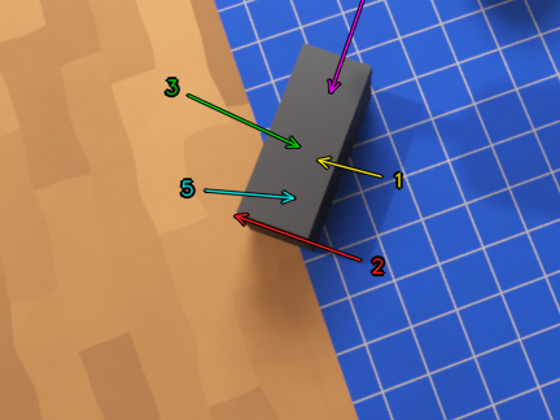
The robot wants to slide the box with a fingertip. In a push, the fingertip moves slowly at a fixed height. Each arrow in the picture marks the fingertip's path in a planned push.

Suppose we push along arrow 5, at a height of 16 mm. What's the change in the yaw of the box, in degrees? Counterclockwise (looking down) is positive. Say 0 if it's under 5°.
32
